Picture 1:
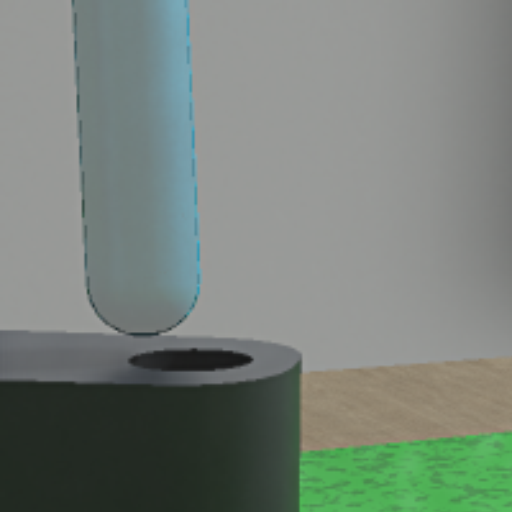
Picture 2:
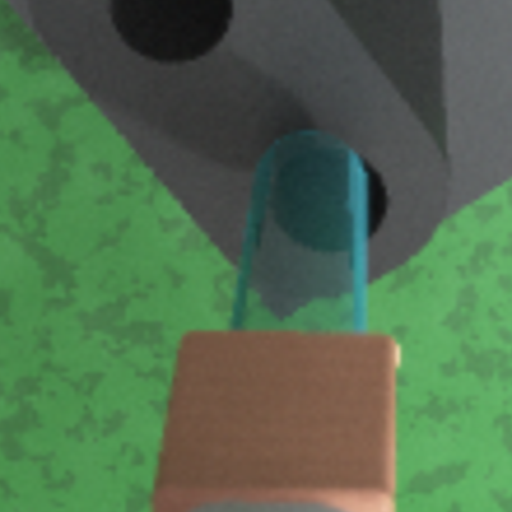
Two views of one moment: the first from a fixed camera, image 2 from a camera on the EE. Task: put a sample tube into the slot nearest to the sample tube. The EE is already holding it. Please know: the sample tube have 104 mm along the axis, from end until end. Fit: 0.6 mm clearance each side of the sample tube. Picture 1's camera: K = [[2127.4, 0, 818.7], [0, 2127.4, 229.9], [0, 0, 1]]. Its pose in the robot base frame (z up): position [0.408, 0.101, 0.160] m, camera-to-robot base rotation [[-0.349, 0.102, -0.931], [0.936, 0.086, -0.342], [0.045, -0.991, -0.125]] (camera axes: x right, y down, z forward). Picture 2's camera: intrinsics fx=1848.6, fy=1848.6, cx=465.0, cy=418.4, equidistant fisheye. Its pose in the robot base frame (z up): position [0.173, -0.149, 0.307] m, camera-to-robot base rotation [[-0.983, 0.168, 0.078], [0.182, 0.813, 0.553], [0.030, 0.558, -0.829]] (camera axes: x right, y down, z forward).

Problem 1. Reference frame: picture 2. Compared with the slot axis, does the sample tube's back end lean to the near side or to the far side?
Near side
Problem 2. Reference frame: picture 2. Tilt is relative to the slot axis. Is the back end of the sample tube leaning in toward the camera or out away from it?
toward
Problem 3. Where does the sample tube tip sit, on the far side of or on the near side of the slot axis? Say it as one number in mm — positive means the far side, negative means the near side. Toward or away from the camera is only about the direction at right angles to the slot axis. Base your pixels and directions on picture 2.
-5.4
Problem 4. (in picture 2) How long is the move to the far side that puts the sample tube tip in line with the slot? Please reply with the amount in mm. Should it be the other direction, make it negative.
5.4
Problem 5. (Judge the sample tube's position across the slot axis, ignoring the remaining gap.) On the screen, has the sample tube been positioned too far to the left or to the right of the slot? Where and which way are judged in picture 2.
It has been positioned too far to the left.
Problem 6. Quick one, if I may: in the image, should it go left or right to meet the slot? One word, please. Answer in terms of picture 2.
right
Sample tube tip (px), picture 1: (146, 335)
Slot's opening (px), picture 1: (191, 359)
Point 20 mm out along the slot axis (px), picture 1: (192, 191)
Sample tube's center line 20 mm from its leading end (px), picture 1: (138, 166)
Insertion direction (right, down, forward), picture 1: [-0.04, 0.99, 0.13]
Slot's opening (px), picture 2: (328, 200)
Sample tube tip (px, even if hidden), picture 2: (311, 167)
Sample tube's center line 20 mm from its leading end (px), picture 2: (305, 233)
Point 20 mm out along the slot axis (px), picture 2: (322, 283)
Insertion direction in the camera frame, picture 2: [-0.03, -0.56, 0.83]
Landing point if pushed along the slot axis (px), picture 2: (311, 158)
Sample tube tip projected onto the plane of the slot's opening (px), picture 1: (146, 355)
